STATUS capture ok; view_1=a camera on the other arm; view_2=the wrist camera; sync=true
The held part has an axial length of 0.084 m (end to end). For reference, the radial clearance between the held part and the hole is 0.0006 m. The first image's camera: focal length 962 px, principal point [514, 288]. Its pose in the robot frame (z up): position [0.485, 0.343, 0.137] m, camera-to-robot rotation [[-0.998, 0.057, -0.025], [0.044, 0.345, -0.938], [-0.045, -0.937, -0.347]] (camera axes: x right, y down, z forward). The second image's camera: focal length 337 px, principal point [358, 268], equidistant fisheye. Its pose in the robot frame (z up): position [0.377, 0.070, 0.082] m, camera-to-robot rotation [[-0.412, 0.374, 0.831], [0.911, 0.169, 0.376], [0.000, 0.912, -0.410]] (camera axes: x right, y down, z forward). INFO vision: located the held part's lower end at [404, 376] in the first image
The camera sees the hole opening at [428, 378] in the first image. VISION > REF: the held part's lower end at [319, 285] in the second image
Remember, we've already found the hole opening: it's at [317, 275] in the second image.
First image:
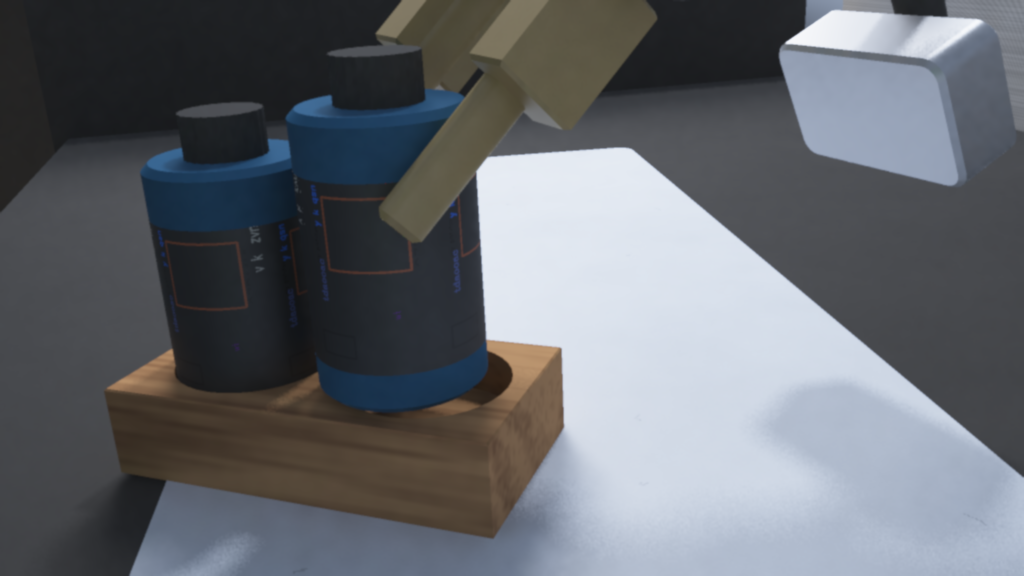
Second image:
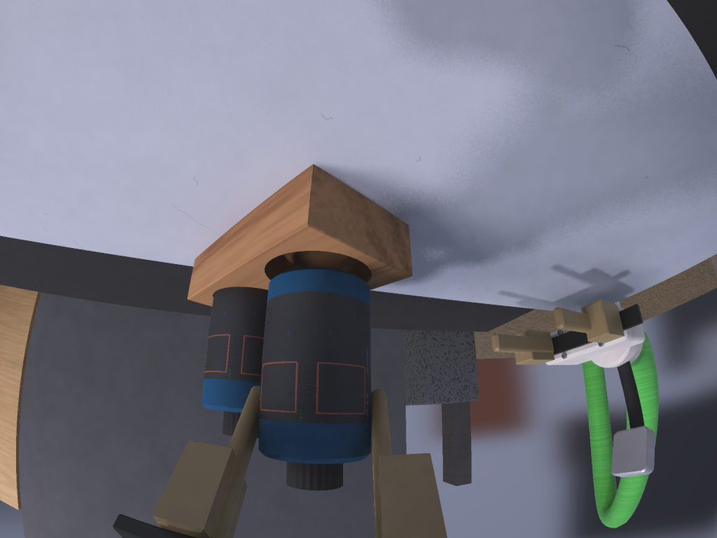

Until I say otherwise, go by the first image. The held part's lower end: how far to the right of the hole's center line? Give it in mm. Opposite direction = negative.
-6.1
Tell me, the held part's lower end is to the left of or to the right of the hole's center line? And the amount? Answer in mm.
6.1 mm left
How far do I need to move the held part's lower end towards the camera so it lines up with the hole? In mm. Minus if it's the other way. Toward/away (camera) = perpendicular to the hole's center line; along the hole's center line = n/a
-2.3
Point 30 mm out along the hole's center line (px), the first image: [419, 273]
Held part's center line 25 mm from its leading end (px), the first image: [396, 288]
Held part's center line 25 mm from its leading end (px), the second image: [317, 341]
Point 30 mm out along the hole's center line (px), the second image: [314, 345]
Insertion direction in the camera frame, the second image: [0.00, -0.91, 0.41]
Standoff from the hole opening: 2.2 mm
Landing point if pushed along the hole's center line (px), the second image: [319, 281]
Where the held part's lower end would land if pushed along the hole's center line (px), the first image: [405, 384]
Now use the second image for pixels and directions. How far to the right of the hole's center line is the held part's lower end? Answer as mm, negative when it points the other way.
0.9
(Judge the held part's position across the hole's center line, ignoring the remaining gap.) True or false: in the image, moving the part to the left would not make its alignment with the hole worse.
True
